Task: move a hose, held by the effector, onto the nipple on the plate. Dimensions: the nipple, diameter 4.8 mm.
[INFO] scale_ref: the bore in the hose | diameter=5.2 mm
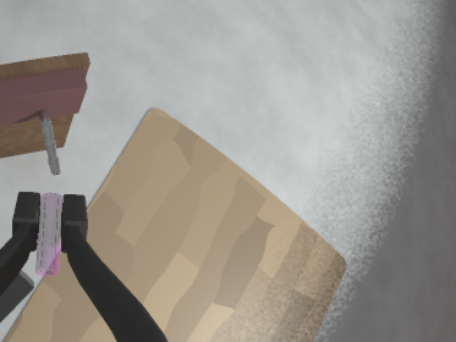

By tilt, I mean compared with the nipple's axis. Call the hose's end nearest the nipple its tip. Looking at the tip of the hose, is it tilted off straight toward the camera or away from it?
Away

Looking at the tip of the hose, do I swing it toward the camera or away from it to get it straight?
Toward

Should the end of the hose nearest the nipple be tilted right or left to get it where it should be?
left

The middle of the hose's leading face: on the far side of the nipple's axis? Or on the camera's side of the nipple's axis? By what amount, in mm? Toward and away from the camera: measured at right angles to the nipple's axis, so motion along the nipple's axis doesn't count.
Can't tell exactly from this view: somewhere between 11.0 mm to the camera's side and 1.0 mm to the far side. I'd look again from closer, or from another side.

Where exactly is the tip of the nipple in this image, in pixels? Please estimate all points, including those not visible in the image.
(56, 174)

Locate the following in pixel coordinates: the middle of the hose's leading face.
(51, 197)

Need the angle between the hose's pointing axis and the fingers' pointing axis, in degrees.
33.1

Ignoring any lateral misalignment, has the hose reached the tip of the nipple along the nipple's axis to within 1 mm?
No

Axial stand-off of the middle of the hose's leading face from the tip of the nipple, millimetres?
9.7 mm

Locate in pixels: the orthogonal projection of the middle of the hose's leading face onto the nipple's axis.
(60, 197)

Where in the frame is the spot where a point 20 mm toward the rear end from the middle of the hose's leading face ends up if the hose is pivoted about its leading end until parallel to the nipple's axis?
(61, 246)

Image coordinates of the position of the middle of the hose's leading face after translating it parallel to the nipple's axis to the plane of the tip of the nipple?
(47, 174)
